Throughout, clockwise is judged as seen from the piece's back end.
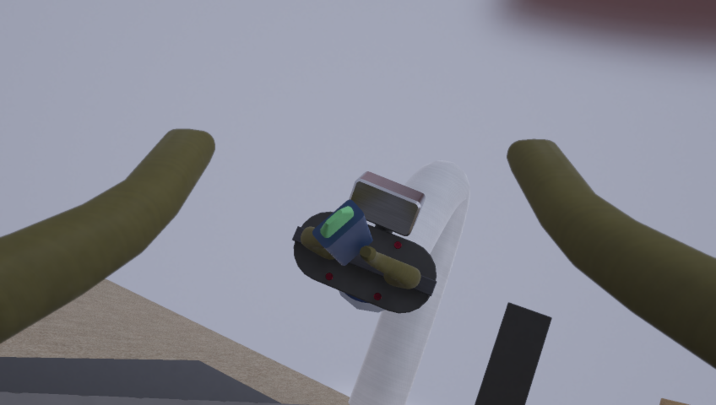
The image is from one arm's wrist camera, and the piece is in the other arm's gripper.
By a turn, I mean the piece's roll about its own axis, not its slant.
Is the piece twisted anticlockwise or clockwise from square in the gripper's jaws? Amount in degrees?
Anticlockwise, 26°

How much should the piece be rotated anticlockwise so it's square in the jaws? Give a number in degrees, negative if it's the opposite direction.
-26
